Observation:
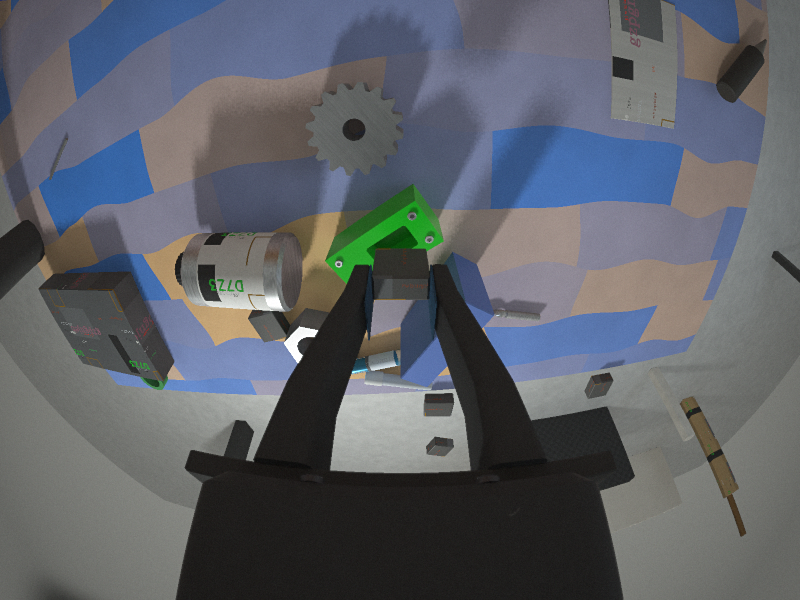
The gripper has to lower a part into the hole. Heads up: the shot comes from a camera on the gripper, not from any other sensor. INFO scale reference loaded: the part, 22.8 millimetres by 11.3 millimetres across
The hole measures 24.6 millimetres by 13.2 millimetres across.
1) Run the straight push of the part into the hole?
No. Swing the part's rear end 3° away from the camera, pivoting on its leading end. Turn it 35° counterclockwise, as seen from its rear end. Move the part 0.005 m left and 0.004 m away from the camera. Then guide it straight in.
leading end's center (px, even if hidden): (401, 258)
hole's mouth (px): (392, 246)
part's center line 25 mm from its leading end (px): (400, 288)
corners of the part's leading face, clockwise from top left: (377, 249), (424, 249), (423, 268), (378, 268)
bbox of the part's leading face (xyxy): [377, 249, 424, 268]
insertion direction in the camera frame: [0.00, -0.60, 0.80]
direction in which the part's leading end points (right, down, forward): [0.01, -0.56, 0.83]
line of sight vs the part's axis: 27°
